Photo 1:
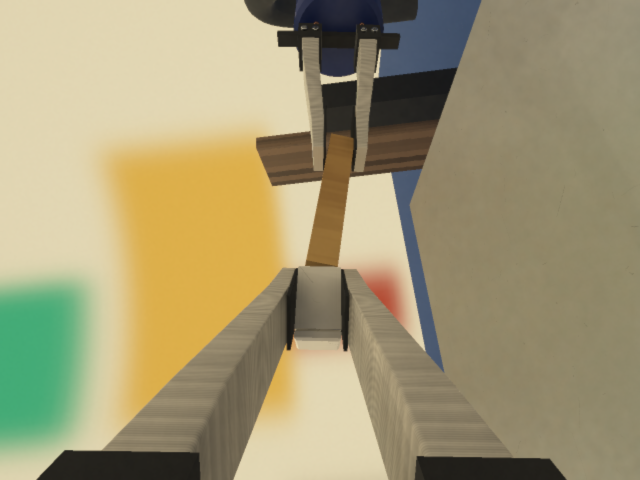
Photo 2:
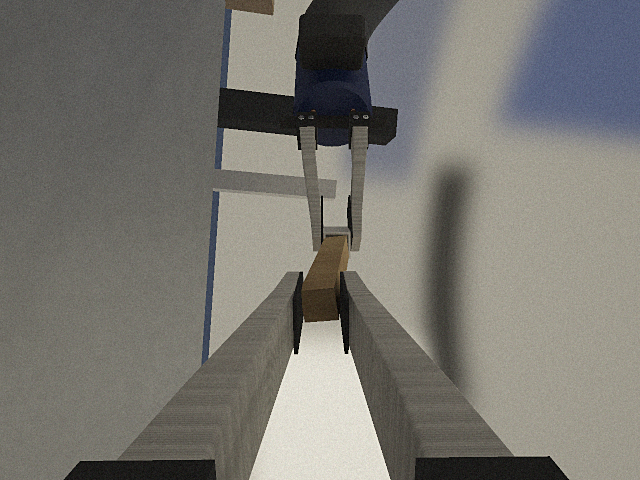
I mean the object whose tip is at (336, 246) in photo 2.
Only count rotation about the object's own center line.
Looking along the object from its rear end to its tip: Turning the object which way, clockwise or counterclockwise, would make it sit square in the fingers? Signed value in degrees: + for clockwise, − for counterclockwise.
+8
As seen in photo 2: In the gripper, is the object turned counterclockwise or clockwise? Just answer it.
counterclockwise
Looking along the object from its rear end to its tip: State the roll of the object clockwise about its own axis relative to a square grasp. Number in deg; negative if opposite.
-8
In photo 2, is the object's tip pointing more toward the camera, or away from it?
away
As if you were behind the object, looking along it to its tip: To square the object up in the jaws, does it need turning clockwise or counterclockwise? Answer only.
clockwise
